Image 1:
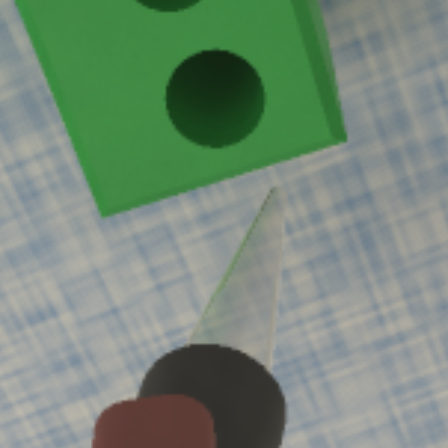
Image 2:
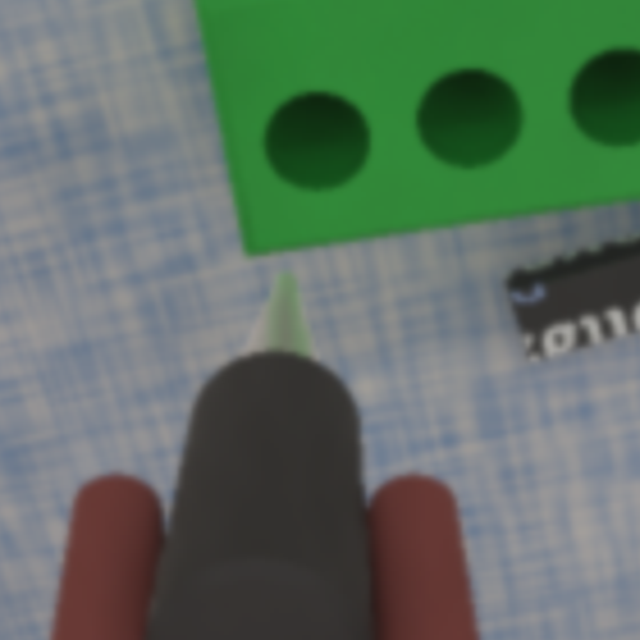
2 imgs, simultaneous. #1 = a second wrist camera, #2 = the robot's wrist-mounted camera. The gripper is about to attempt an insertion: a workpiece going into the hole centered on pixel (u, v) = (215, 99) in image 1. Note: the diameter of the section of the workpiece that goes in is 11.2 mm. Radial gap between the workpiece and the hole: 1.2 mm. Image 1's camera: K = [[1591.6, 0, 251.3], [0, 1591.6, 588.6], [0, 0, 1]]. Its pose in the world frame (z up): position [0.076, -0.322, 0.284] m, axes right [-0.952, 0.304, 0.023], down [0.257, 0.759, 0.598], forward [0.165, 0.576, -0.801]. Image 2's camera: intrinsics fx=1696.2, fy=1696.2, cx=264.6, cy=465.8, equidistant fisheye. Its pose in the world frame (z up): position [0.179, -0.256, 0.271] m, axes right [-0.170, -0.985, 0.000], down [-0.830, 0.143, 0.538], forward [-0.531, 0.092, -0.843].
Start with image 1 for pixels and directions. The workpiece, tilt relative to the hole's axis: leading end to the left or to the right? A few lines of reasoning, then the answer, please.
Leading end at (278, 194)
30 mm back along its center line: (241, 315)
If it were straight, that would be at (288, 303)
The difference has a component of 47.7 px to the left
At about 9.05 px/mm, that's 47.7 / 9.05 = 5.3 mm
Its rear end leans asin(5.3 / 30) = 10° that way, so its leading end points to the right
Answer: Right
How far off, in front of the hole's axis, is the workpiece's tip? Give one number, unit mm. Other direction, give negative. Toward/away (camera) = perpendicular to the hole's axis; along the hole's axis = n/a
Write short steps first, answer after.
Image 1: leading end at (278, 194), hole at (215, 99)
Image 2: leading end at (286, 280), hole at (317, 141)
Let g be the gap along the axis, d the offset away from image 1's camera, and s the offset to the right in image 1
s ≈ 7.6 mm
In image 1 it looks 11.4 mm out along the axis: 0.34 g + 0.94 d - 0.05 s = 11.4
In image 2 it looks 15.7 mm out along the axis: 0.37 g - 0.16 d + 0.92 s = 15.7
Solving: g = 25.0 mm, d = 3.5 mm
Answer: -3.5
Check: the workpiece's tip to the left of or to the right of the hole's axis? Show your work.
Leading end at (278, 194), hole at (215, 99)
Gap along the axis ≈ 25.2 mm
Pushed straight in, it lands at (271, 121)
Its miss has a component of 55.4 px to the right
Scale that way ≈ 7.29 px/mm
Offset = 55.4 / 7.29 = 7.6 mm
Answer: Right
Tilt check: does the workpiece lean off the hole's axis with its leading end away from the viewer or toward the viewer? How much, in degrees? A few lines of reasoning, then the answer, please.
Leading end at (278, 194)
30 mm back along its center line: (241, 315)
If it were straight, that would be at (288, 303)
The difference has a component of 11.9 px away from the viewer
At about 8.19 px/mm, that's 11.9 / 8.19 = 1.5 mm
Its rear end leans asin(1.5 / 30) = 3° that way, so its leading end points toward the viewer
Answer: Toward, 3°
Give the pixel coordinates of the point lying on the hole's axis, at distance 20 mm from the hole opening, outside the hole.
(216, 155)
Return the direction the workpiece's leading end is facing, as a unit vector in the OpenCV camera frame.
[0.15, -0.64, 0.76]
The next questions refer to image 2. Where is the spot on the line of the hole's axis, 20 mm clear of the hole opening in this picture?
(322, 205)
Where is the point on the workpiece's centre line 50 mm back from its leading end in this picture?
(274, 437)
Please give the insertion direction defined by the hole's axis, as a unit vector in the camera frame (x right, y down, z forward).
[0.00, -0.54, 0.84]
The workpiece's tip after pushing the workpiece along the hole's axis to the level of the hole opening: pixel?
(284, 194)
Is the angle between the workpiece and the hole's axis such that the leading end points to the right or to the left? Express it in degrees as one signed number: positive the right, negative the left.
1
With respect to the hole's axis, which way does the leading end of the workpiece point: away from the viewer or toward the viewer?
Away
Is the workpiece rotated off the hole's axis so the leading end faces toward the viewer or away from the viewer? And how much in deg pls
Away, 10°
